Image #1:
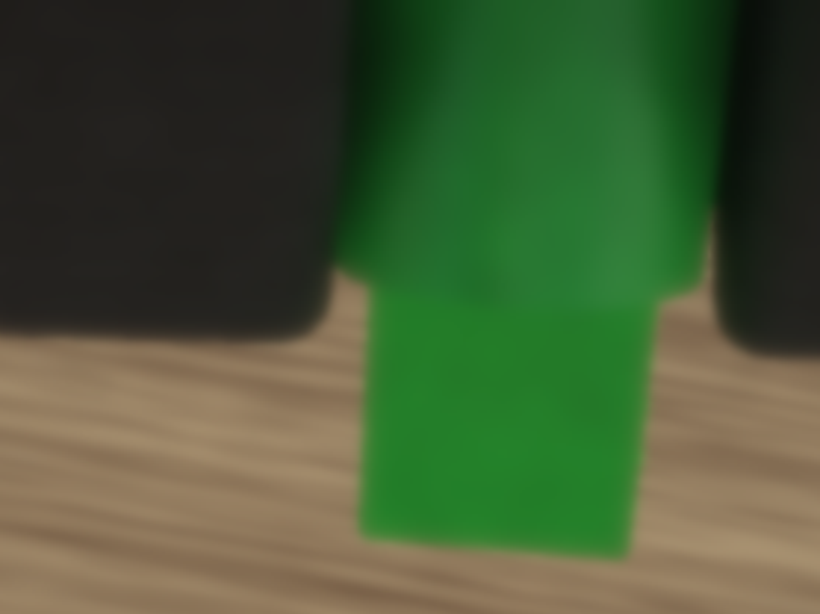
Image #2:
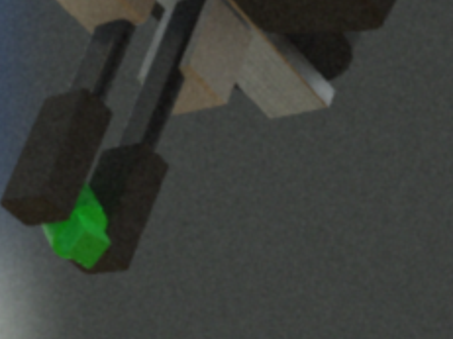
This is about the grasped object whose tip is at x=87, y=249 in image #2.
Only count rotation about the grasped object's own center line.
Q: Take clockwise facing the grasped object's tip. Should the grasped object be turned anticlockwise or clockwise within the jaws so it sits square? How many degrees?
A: 8.8 degrees clockwise
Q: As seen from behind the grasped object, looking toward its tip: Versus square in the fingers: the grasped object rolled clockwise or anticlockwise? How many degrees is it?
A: 8.8 degrees clockwise
